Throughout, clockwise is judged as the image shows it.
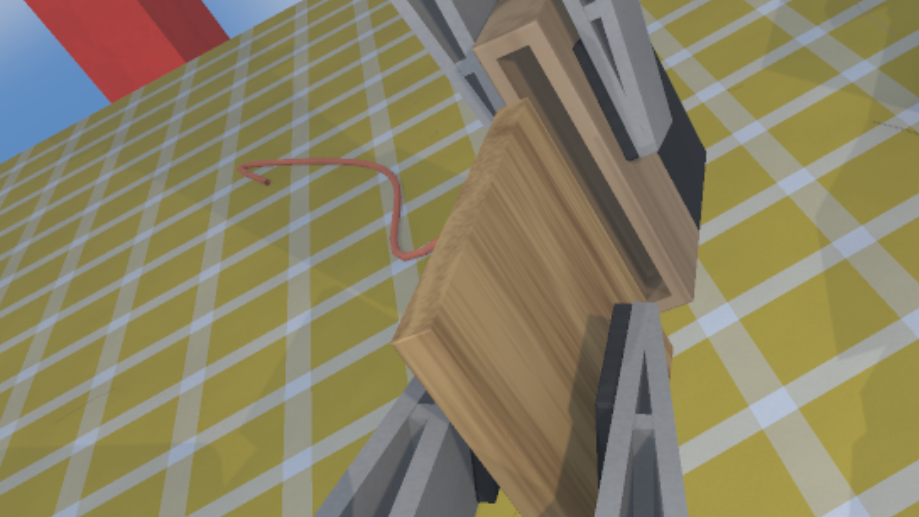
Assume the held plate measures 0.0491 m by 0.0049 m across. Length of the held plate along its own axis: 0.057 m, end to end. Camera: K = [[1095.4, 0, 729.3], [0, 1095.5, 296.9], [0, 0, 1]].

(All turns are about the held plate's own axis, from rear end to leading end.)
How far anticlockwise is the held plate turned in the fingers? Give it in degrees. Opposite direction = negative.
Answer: 26
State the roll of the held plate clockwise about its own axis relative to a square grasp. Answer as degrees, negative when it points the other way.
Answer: -26
